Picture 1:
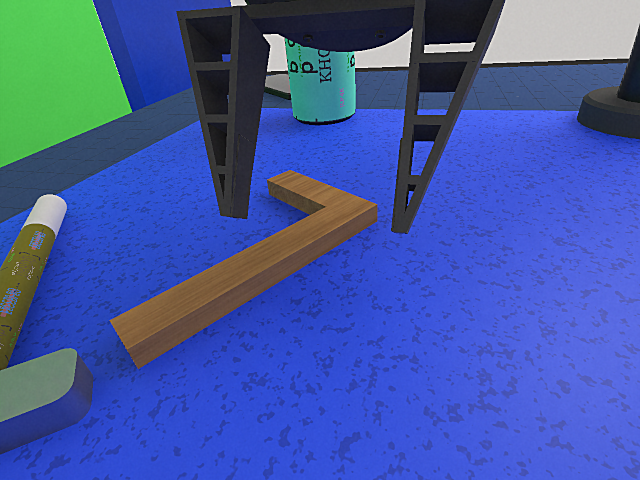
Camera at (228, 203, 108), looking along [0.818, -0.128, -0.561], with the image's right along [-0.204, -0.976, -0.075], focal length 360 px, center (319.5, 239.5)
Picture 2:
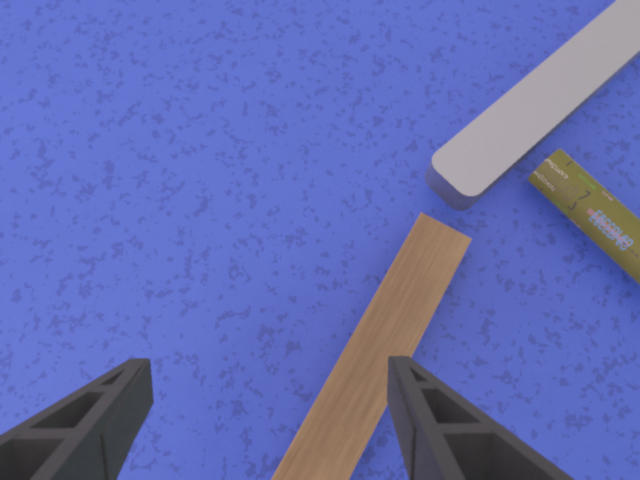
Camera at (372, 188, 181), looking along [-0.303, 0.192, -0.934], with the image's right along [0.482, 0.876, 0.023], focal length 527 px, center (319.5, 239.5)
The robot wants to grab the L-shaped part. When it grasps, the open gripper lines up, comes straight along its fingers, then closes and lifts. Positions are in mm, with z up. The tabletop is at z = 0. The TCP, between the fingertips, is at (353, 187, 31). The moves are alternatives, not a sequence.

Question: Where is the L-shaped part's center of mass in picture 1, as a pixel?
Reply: (282, 237)

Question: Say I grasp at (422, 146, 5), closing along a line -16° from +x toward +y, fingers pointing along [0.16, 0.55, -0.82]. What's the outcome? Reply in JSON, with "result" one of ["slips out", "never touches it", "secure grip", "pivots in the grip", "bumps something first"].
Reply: {"result": "bumps something first"}

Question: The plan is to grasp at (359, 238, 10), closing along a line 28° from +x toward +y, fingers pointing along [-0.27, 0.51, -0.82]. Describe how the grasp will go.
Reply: It's held firmly, and lifts cleanly.

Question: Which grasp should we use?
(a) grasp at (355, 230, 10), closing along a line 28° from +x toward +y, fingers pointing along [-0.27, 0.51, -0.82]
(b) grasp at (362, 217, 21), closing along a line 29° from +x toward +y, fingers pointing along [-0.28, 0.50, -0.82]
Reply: (a)

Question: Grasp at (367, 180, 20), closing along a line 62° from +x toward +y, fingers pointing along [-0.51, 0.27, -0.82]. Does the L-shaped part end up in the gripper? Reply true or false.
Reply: false

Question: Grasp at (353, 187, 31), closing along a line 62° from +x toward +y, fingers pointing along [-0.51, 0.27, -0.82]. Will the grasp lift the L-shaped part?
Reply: No.
